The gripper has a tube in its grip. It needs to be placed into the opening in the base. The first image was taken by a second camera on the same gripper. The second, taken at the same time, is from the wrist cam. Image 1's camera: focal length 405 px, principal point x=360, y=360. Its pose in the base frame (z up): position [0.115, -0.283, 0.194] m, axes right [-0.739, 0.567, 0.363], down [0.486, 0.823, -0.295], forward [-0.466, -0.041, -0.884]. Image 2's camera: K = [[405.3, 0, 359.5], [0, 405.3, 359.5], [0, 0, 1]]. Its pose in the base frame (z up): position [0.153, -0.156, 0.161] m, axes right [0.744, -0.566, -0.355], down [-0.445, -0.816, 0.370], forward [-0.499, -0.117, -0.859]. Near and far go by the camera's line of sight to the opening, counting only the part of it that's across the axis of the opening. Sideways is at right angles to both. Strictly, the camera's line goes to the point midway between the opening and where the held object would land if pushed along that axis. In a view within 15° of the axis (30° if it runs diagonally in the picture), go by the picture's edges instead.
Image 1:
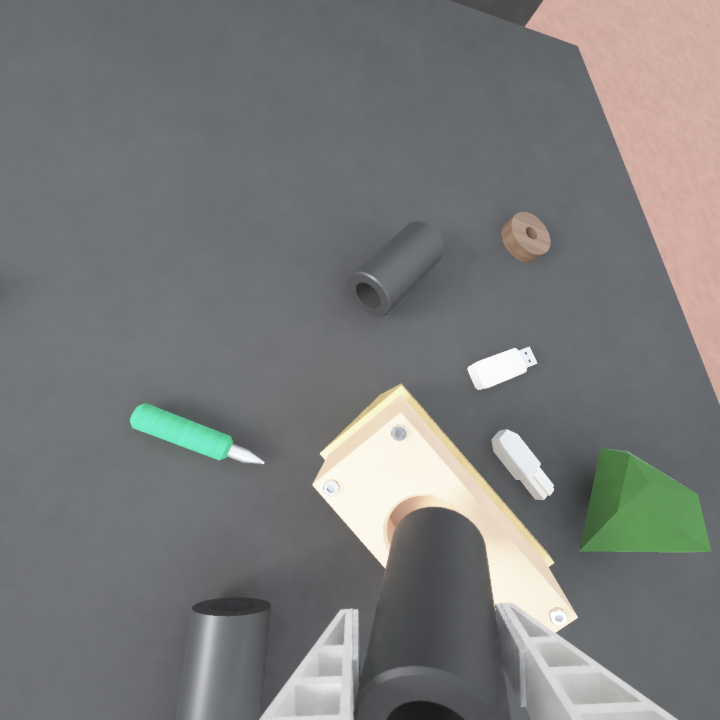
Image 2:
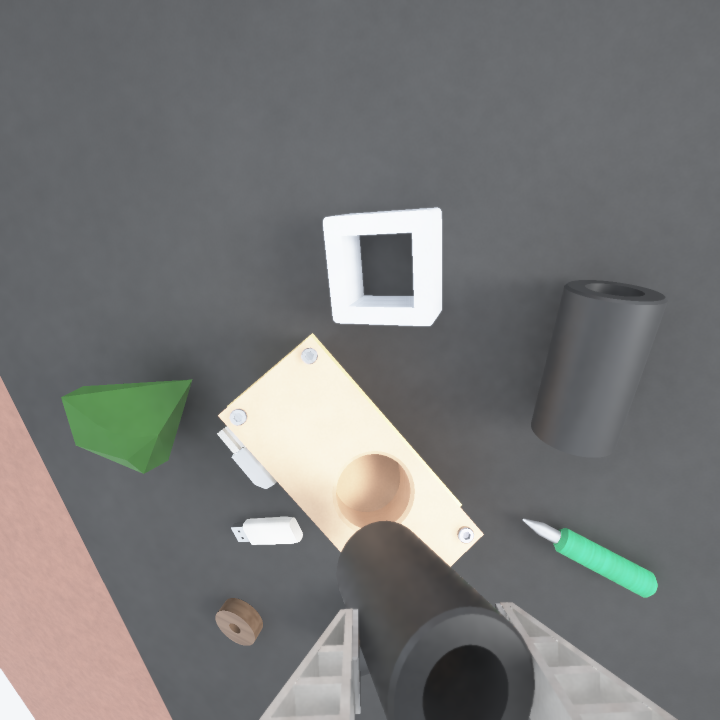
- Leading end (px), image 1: x=438, y=549
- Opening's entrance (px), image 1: x=424, y=533
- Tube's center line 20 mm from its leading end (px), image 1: x=436, y=597
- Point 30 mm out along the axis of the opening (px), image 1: x=429, y=583
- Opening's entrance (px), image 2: x=374, y=492
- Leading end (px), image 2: x=382, y=568
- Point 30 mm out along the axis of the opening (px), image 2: x=387, y=521
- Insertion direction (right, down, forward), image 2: [-0.11, 0.02, 0.99]
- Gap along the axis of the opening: 32.8 mm
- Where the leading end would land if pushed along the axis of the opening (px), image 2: x=368, y=527
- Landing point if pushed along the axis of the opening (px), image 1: x=430, y=501
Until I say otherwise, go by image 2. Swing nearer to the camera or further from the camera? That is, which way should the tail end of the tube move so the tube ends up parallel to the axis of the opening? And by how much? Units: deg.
1° further
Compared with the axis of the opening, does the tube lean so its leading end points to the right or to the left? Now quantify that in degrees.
7° left
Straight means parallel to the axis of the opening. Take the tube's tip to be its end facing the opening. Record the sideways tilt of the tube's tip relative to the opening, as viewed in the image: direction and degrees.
Left, 7°
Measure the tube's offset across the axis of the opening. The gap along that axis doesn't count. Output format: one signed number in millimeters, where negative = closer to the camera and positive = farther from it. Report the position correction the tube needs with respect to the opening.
-11.5
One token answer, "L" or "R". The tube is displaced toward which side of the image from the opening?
L
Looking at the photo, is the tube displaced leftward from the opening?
Yes
